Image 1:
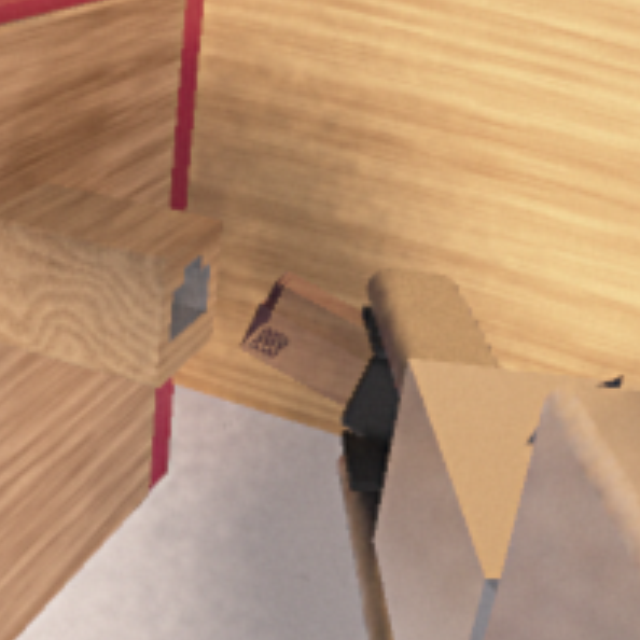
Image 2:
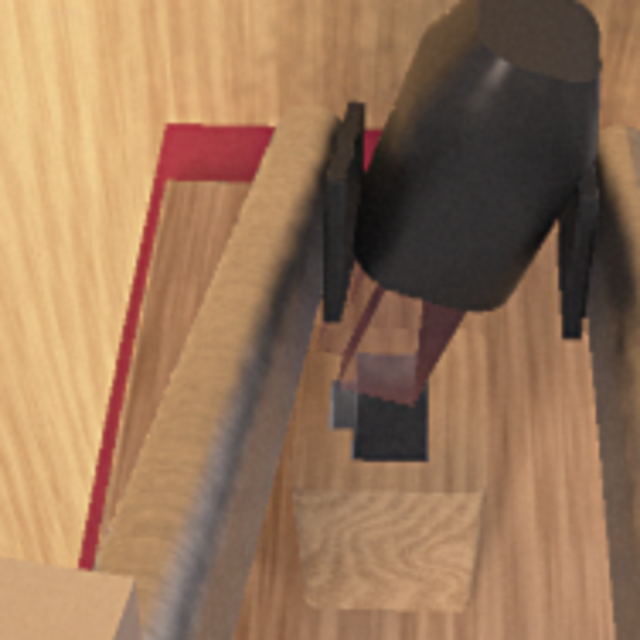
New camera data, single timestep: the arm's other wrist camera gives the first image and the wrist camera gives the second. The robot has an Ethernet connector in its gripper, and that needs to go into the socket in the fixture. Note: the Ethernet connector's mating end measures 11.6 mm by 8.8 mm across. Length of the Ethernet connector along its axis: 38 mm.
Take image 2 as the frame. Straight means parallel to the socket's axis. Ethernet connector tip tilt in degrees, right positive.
-17
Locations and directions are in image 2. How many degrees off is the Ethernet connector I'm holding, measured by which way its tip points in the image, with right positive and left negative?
-17°
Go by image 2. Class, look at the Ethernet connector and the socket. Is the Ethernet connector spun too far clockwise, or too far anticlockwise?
clockwise
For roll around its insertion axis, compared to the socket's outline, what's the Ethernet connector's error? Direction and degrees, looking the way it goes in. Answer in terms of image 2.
Clockwise 4°
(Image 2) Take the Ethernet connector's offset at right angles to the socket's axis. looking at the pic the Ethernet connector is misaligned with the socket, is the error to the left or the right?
to the left
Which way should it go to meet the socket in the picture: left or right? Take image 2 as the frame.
Right
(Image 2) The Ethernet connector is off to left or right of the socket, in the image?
Left
